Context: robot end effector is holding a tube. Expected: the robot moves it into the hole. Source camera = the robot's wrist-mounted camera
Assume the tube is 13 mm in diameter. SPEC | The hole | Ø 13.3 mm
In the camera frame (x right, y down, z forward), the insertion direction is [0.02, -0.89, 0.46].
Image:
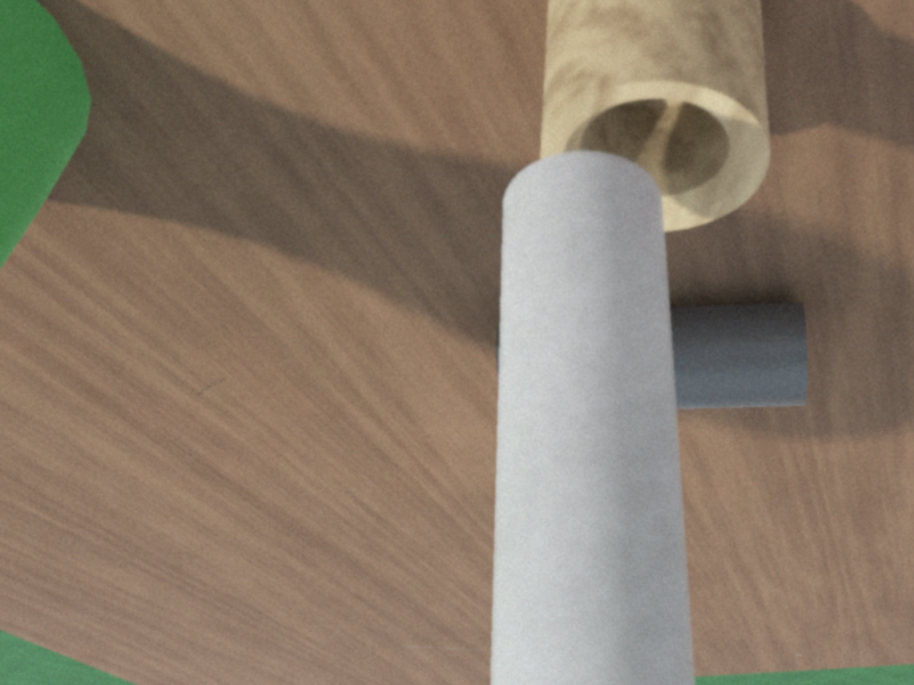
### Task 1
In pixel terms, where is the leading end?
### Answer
(583, 207)
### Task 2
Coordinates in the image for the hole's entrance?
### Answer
(654, 163)
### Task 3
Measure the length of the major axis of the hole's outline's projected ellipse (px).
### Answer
150 px
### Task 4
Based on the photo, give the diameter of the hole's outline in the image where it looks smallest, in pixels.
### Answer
98 px
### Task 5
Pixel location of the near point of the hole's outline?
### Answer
(657, 110)
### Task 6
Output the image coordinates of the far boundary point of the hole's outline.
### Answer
(652, 209)
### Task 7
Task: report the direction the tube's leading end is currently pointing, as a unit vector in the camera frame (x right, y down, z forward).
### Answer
[-0.02, -0.86, 0.51]
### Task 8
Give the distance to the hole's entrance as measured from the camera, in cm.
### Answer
10.5 cm
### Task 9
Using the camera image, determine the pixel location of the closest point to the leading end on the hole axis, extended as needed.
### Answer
(655, 240)
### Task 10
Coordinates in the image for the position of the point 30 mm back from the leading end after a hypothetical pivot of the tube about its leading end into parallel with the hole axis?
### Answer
(573, 552)
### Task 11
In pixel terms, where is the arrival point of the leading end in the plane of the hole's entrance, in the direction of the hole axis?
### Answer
(585, 128)
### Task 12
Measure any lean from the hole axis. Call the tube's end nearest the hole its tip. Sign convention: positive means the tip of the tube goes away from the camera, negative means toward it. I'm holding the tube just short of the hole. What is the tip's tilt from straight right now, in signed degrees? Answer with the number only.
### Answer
4
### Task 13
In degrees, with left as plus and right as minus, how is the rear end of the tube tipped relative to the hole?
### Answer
-2°
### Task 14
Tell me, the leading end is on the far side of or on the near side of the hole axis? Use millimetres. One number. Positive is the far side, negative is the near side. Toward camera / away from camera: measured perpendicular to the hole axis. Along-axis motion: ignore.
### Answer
-4.4
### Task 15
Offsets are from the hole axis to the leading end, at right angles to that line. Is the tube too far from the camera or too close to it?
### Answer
Too close to the camera, by 4.4 mm.
